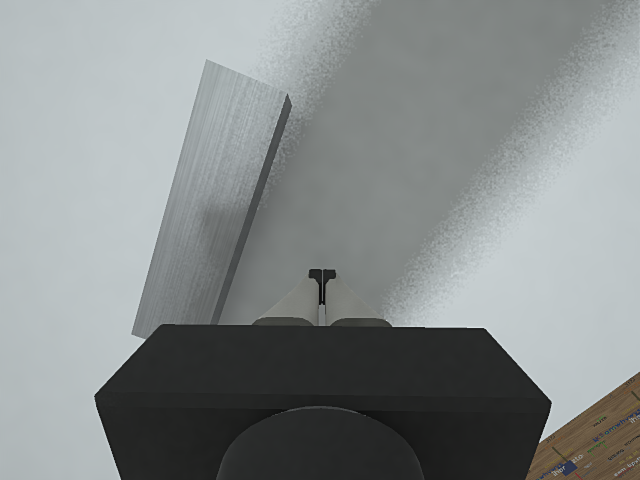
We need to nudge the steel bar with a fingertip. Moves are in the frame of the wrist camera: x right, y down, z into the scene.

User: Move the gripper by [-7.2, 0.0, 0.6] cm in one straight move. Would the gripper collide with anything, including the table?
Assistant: Yes.

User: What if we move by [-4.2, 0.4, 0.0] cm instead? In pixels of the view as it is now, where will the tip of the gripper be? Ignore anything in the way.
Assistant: [243, 286]

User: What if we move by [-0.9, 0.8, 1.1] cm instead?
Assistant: [305, 291]

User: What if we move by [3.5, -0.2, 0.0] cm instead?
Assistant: [387, 275]
